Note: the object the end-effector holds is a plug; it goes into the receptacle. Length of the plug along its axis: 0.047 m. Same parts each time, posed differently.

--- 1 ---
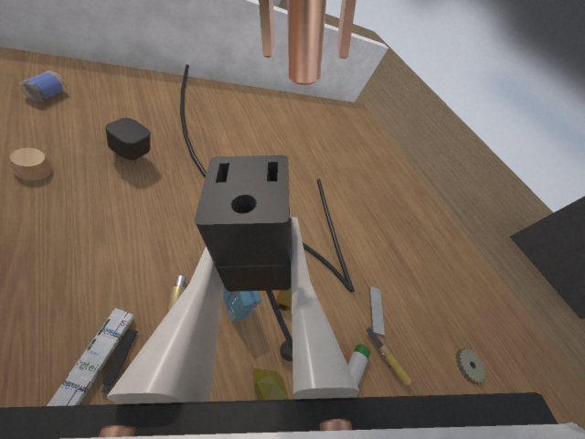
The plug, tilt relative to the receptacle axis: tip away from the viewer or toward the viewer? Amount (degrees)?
1° toward
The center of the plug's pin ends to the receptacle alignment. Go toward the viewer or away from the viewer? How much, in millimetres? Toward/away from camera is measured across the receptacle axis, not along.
2 mm away
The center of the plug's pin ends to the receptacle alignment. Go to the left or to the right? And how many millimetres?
13 mm left
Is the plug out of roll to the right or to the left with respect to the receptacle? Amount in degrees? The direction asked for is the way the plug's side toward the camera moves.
4° left
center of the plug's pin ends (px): (305, 63)
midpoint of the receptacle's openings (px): (245, 186)

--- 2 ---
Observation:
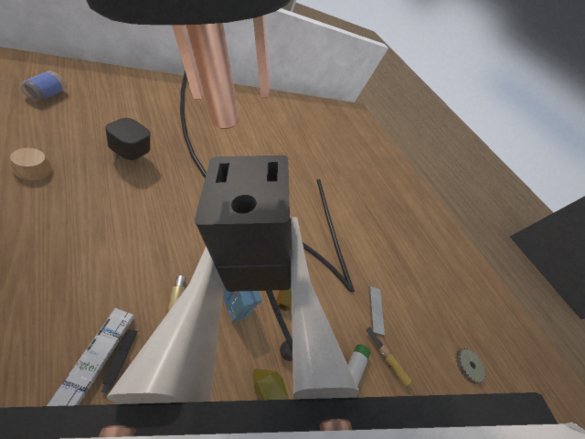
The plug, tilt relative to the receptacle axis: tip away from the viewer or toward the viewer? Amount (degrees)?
0°
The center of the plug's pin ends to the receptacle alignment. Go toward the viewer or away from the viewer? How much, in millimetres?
0 mm
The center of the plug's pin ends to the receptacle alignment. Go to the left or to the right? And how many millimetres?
0 mm
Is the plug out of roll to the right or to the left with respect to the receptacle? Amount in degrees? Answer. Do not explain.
0°
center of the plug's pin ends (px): (230, 105)
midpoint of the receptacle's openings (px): (245, 186)

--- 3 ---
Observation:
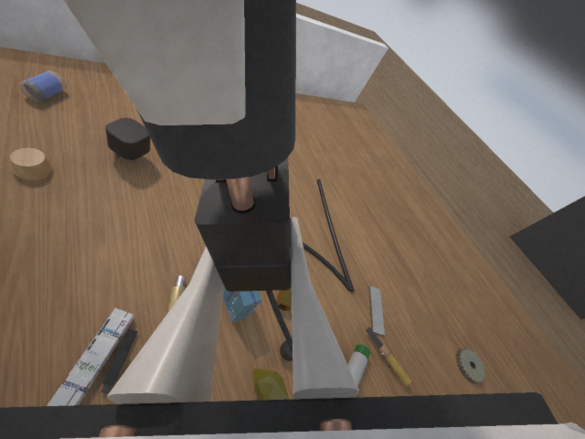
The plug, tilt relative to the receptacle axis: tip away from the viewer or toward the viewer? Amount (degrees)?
0°
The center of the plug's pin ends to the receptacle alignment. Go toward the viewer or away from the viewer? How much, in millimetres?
0 mm
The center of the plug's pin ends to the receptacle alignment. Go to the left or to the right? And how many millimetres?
0 mm
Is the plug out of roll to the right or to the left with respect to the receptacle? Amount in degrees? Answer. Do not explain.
0°
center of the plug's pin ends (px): (245, 186)
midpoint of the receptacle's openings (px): (245, 186)

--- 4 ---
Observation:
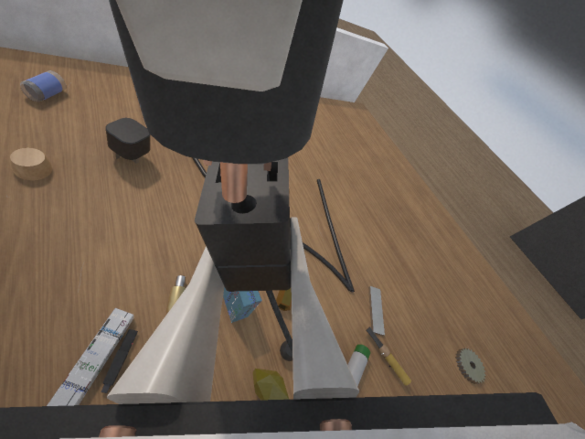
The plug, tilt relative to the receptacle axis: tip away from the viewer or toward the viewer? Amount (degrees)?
3° away
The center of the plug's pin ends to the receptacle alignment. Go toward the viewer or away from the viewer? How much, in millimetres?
4 mm away
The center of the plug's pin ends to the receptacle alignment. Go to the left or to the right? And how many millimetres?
1 mm right
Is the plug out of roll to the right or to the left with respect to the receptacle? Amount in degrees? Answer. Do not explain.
1° right
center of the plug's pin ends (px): (237, 175)
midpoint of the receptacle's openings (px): (245, 186)

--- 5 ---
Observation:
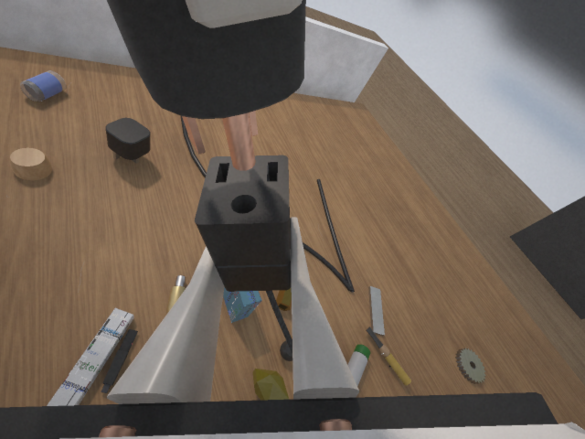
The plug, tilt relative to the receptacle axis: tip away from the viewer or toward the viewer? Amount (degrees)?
0°
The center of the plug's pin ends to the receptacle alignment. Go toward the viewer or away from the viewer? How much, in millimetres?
2 mm toward
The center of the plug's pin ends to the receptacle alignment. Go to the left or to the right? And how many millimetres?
1 mm right
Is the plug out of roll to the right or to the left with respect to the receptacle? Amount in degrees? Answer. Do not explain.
29° right
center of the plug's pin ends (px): (233, 150)
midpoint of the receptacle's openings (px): (245, 186)

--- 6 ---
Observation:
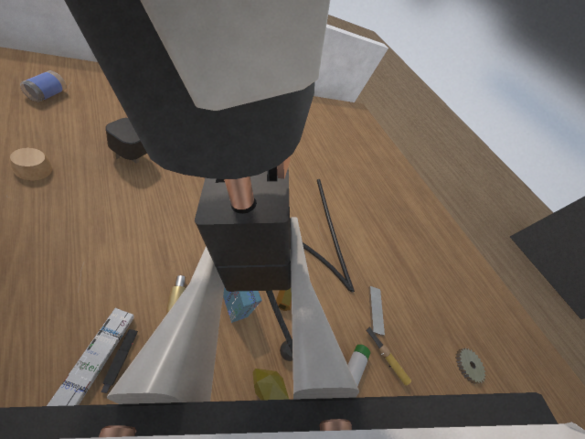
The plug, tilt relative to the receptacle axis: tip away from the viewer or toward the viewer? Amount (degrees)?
2° away
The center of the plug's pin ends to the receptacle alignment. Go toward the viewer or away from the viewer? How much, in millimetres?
5 mm away
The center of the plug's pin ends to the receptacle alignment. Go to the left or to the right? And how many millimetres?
1 mm left
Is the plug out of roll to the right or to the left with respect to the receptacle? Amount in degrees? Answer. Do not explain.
13° left
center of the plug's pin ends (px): (251, 182)
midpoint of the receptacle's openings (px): (245, 186)
